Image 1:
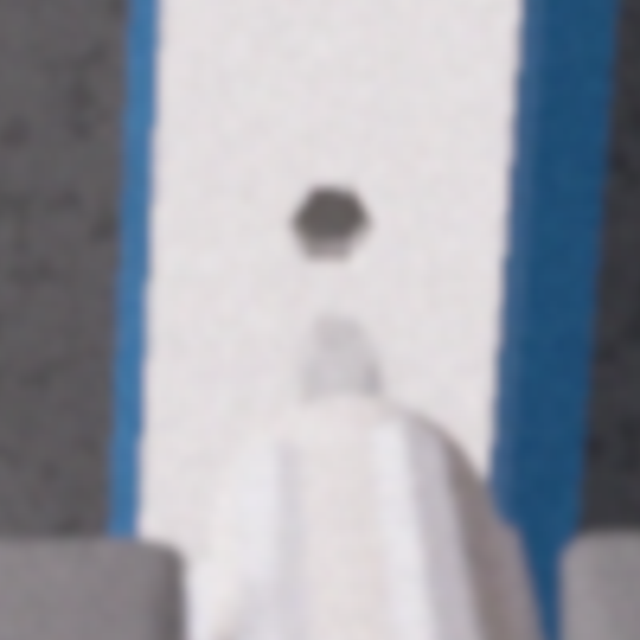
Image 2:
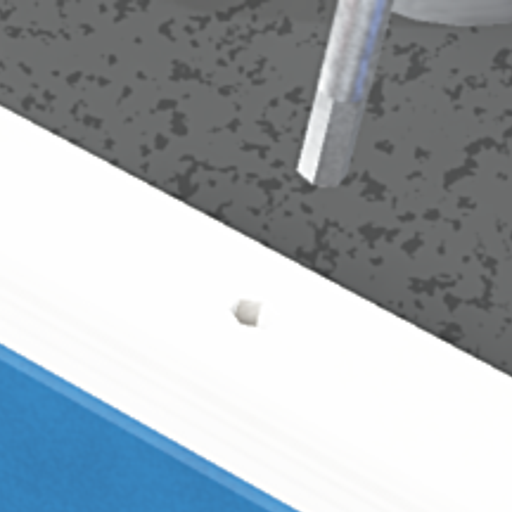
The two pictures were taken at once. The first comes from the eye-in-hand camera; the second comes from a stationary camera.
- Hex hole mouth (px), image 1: (333, 225)
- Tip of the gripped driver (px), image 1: (336, 354)
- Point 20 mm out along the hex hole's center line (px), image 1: (336, 310)
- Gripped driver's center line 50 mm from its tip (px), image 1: (358, 592)
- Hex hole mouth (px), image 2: (253, 311)
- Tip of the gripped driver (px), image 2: (321, 174)
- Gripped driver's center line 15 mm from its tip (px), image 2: (355, 41)
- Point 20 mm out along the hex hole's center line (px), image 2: (299, 158)
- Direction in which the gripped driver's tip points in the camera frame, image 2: [-0.11, 0.64, 0.76]
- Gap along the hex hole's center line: 19.4 mm
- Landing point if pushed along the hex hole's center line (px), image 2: (275, 322)
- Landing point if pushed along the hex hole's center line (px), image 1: (333, 268)

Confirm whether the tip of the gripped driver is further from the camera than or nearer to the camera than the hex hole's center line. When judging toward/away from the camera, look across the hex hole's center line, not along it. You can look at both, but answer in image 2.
Nearer
